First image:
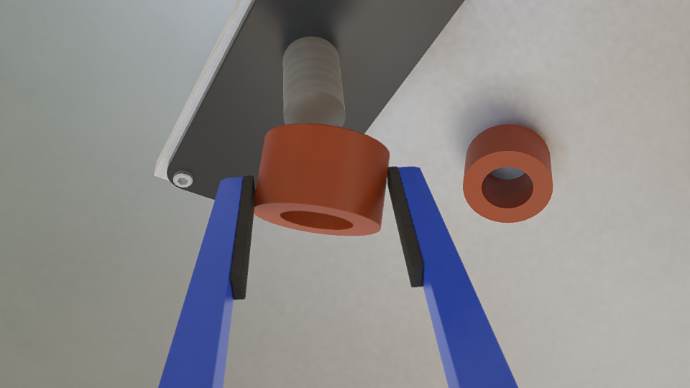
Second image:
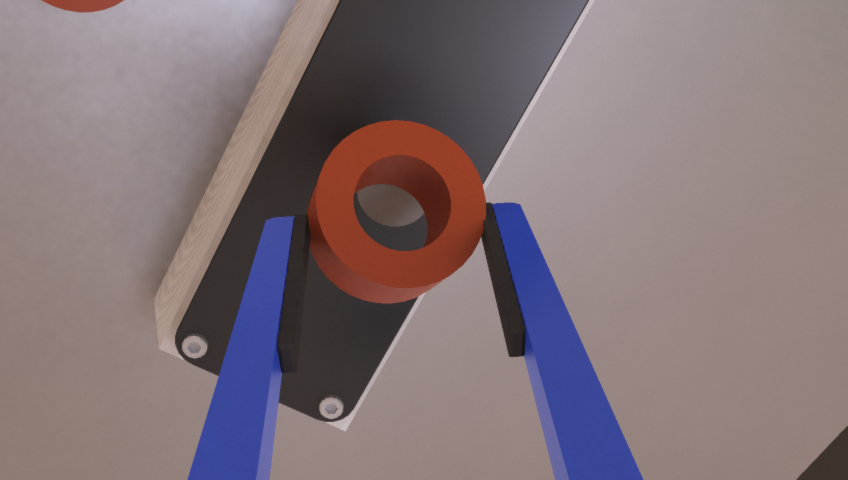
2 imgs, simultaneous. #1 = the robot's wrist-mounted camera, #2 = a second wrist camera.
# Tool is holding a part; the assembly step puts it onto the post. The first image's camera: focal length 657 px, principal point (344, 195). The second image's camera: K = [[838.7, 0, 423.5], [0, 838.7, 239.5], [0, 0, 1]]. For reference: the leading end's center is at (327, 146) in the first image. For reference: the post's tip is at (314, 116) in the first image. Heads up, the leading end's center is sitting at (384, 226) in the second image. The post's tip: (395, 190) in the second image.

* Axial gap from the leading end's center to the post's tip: 14.8 mm

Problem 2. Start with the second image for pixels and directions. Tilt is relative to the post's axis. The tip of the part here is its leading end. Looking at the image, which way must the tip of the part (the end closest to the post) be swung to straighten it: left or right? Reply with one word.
right

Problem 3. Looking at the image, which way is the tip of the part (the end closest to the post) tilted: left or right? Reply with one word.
left
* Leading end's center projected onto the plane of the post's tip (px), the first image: (324, 106)

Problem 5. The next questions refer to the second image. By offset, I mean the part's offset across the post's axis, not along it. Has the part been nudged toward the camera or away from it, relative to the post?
Away from it

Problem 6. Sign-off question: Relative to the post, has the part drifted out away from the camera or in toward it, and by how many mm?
Out away from the camera, 2.9 mm
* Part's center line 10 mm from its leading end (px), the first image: (321, 189)

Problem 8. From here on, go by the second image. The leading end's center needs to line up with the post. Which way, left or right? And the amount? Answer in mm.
2.4 mm right

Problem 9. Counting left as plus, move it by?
-2.4 mm
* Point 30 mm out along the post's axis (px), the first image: (320, 204)
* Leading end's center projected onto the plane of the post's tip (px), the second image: (383, 204)
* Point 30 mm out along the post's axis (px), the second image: (398, 236)
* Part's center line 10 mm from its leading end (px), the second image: (394, 213)

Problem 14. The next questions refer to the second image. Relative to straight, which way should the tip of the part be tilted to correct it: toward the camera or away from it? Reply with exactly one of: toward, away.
toward
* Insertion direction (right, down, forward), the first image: [-0.07, -0.71, 0.70]
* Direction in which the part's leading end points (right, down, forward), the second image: [-0.22, 0.22, 0.95]
